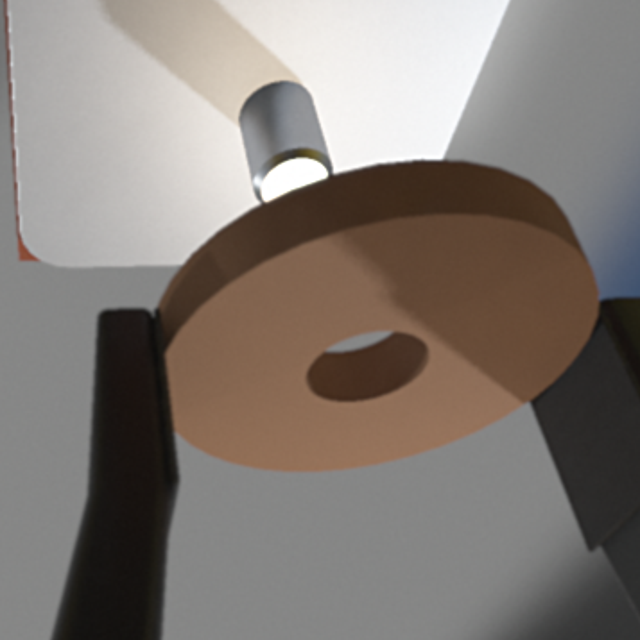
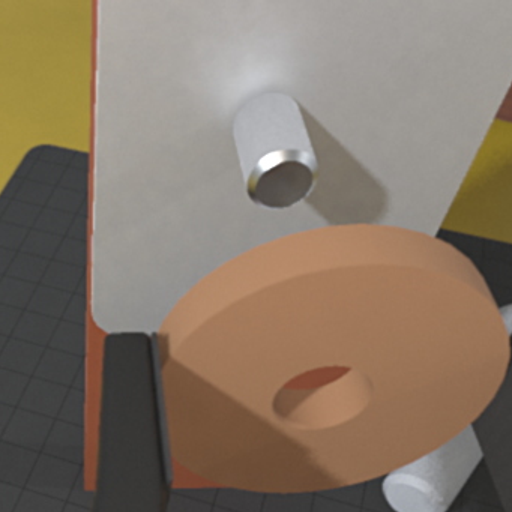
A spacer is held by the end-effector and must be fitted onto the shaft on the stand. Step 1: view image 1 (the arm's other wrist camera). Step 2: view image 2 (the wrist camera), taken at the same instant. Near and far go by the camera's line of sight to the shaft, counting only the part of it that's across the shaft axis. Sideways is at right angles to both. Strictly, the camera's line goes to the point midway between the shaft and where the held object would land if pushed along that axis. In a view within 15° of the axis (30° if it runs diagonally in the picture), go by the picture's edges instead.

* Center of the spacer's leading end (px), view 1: (352, 316)
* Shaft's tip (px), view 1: (294, 185)
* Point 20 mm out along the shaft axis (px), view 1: (320, 288)
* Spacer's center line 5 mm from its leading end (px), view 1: (361, 350)
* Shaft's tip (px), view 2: (283, 185)
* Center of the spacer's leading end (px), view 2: (311, 359)
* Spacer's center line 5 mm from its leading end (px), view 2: (318, 385)
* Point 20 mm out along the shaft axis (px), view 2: (308, 272)
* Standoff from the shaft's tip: 31 mm
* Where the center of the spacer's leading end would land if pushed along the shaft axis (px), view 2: (274, 218)
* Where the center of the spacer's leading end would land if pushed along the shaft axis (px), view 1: (305, 147)
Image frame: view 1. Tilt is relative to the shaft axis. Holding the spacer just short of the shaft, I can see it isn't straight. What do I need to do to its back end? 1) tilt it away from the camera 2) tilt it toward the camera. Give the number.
2
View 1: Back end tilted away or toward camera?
away
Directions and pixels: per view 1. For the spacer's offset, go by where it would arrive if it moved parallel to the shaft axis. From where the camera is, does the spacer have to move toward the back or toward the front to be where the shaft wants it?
back
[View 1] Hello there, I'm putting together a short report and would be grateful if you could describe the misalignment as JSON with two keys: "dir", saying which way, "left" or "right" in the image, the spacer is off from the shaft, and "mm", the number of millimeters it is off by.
{"dir": "right", "mm": 3}
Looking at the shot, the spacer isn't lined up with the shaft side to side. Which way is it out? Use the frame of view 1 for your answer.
Right
